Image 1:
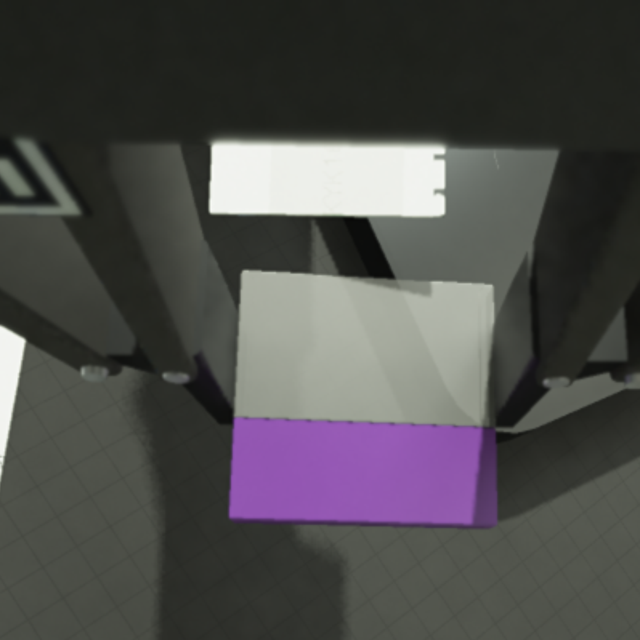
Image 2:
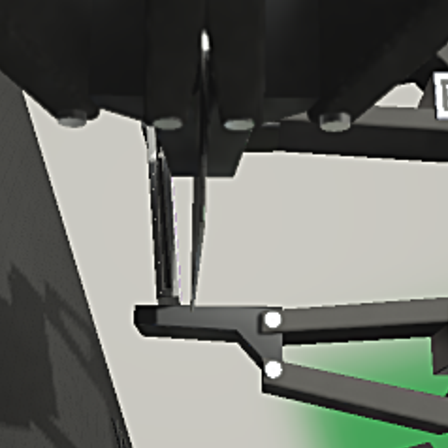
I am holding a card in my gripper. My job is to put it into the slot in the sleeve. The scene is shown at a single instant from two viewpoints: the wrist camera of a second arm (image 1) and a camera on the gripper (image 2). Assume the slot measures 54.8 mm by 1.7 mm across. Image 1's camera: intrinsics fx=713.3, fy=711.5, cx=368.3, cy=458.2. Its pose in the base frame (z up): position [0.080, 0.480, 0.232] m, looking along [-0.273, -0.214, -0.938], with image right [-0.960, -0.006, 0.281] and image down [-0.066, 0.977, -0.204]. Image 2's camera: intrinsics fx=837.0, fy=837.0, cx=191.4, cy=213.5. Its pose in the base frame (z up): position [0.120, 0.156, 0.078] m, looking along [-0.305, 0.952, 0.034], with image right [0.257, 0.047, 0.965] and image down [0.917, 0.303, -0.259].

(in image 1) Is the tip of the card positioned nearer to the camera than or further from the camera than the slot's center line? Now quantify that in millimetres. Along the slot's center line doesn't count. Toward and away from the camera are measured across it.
nearer, 9.9 mm

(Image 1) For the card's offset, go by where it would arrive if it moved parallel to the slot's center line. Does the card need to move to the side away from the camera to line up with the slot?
Yes

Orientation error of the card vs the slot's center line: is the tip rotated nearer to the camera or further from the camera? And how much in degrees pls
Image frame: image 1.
further, 2 degrees

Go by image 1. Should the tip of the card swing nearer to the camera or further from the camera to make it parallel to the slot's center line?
nearer

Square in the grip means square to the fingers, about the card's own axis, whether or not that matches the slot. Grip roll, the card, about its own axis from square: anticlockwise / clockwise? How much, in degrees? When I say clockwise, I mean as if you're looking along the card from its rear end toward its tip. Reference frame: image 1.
0 degrees

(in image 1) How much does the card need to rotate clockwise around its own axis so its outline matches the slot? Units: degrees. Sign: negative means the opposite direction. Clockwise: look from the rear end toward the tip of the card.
-5
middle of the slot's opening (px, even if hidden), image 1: (368, 283)
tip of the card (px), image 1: (327, 215)
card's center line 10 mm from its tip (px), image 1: (328, 175)
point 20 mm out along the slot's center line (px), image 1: (369, 207)
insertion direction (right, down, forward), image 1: [-0.02, 0.98, -0.18]
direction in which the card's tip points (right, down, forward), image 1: [-0.01, 0.99, -0.14]
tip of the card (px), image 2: (193, 221)
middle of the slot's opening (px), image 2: (161, 202)
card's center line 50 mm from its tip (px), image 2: (199, 158)
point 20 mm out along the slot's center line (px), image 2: (158, 180)
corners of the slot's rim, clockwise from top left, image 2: (153, 124), (159, 123), (170, 286), (164, 286)
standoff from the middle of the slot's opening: 11.9 mm
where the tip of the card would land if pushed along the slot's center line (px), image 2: (194, 233)
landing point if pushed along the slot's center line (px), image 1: (325, 263)

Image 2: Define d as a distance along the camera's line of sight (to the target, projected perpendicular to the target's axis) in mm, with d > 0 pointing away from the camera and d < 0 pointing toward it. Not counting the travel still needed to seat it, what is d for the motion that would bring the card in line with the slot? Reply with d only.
10.9

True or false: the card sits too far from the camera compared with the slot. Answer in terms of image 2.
False
